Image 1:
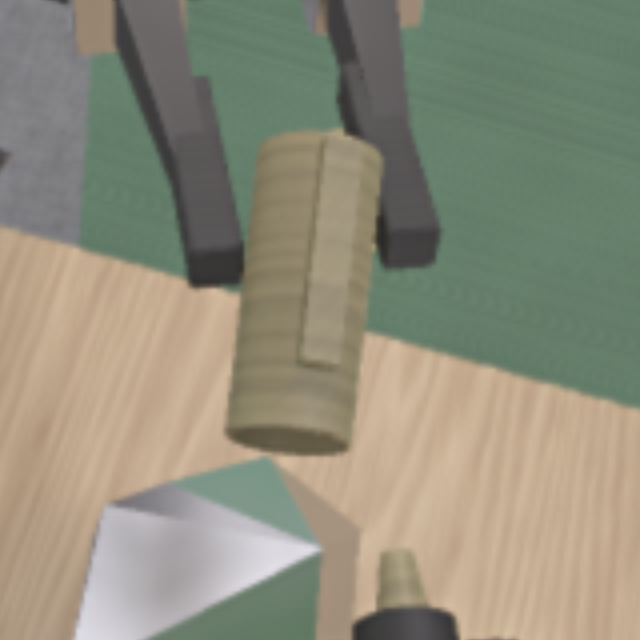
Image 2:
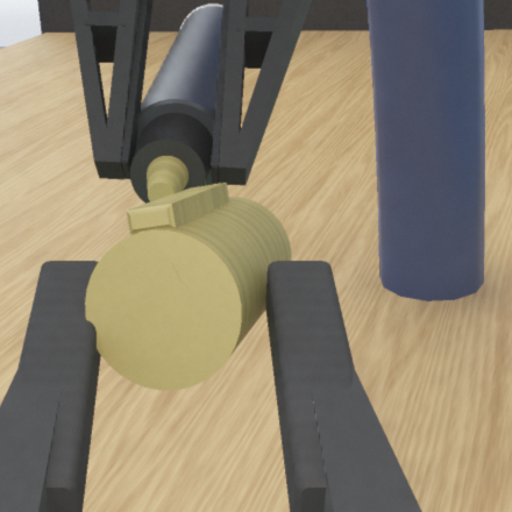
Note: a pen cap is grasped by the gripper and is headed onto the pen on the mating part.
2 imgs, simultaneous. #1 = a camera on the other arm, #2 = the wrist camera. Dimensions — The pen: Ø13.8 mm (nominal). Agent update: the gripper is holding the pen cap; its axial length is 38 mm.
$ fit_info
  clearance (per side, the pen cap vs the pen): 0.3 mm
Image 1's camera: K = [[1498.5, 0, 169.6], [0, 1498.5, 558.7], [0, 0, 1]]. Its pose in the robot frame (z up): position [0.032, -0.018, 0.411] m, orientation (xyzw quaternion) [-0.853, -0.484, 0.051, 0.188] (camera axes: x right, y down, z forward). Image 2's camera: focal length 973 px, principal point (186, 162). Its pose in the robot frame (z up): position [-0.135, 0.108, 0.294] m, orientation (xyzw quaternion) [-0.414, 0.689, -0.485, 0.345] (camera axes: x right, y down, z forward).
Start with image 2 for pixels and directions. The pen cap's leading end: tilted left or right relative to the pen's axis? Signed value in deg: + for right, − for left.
11
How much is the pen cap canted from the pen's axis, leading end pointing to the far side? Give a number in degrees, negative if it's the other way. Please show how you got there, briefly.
Leading end at (233, 254)
30 mm back along its center line: (181, 295)
If it were straight, that would be at (219, 367)
The difference has a component of 55.1 px to the near side
At about 8.15 px/mm, that's 55.1 / 8.15 = 6.8 mm
Its back end leans asin(6.8 / 30) = 13° that way, so its leading end points to the far side
Answer: 13
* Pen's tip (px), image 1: (396, 555)
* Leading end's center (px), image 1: (287, 442)
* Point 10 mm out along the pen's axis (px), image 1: (389, 481)
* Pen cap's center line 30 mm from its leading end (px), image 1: (313, 216)
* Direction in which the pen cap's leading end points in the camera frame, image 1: [-0.12, 0.98, -0.14]
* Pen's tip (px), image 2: (161, 194)
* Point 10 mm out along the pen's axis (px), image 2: (152, 219)
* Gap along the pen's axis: 16.8 mm
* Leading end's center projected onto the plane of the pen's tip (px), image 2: (238, 210)
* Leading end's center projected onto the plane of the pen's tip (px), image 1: (296, 564)
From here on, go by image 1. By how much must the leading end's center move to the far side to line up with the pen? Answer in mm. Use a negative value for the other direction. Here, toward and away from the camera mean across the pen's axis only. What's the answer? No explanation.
-0.2
